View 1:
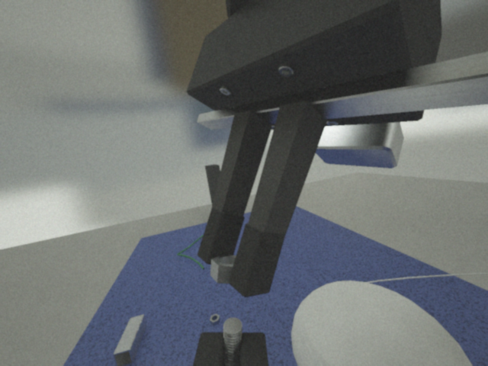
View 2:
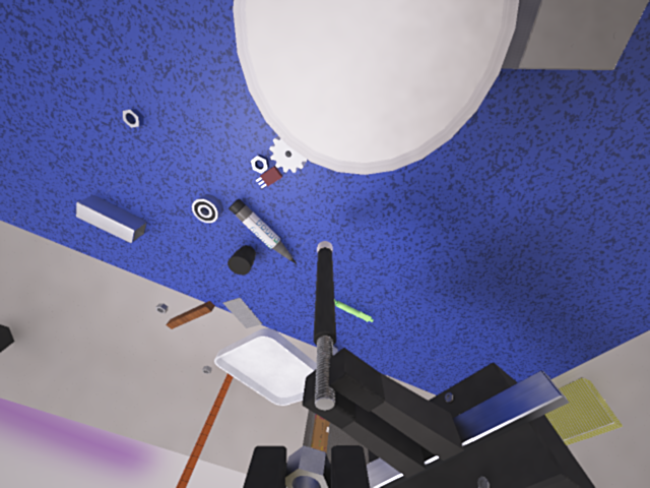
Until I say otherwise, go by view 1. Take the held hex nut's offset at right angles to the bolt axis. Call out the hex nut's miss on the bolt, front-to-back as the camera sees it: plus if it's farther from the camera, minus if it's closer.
+4.2 mm

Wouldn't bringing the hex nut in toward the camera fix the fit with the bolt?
Yes

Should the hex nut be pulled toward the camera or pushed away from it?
pulled

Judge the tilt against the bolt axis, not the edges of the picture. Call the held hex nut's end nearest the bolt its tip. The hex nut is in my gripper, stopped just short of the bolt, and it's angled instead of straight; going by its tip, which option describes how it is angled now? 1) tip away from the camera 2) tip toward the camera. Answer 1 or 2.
2

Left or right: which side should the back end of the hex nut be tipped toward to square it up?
Left

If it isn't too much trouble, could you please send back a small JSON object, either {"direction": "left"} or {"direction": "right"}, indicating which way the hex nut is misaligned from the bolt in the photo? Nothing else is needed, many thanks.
{"direction": "left"}
